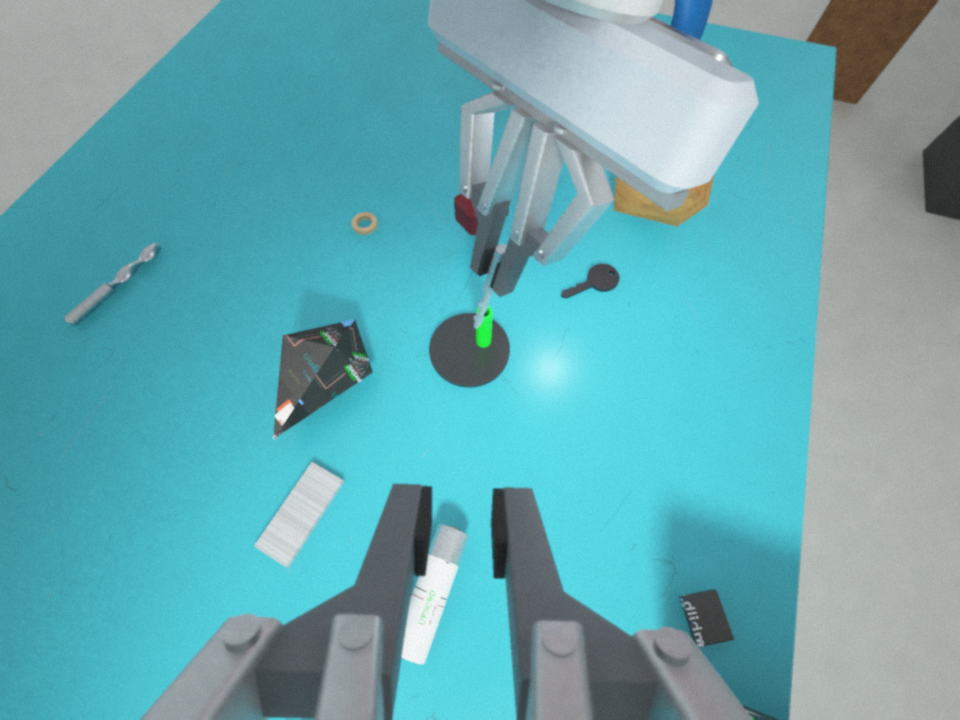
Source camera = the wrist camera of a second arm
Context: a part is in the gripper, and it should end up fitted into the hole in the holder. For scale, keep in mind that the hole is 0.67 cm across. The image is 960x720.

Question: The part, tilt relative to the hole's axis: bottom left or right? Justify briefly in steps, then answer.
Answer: Bottom at (476, 324)
50 mm back along its center line: (493, 275)
If it were straight, that would be at (476, 275)
The difference has a component of 16.8 px right
At about 1.99 px/mm, that's 16.8 / 1.99 = 8.4 mm
Its top leans asin(8.4 / 50) = 10° that way, so its bottom points left
Final answer: left

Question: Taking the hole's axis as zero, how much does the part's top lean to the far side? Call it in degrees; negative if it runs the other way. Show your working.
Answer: Bottom at (476, 324)
50 mm back along its center line: (493, 275)
If it were straight, that would be at (476, 275)
The difference has a component of 0.6 px to the far side
At about 1.65 px/mm, that's 0.6 / 1.65 = 0.4 mm
Its top leans asin(0.4 / 50) = 0° that way
Final answer: 0

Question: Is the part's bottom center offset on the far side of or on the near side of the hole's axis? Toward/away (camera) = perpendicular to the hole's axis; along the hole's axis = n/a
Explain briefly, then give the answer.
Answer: Bottom at (476, 324), hole at (484, 312)
Gap along the axis ≈ 1.8 mm
Pushed straight in, it lands at (476, 325)
Its miss has a component of 13.9 px to the near side
Scale that way ≈ 1.44 px/mm
Offset = 13.9 / 1.44 = 9.7 mm
Final answer: near side
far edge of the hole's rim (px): (484, 307)
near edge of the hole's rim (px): (484, 316)
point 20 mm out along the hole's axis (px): (484, 294)
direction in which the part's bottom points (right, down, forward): [-0.16, 0.43, 0.89]
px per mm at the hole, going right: 1.6
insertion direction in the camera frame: [0.01, 0.43, 0.90]
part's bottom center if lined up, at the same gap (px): (484, 310)
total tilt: 10°
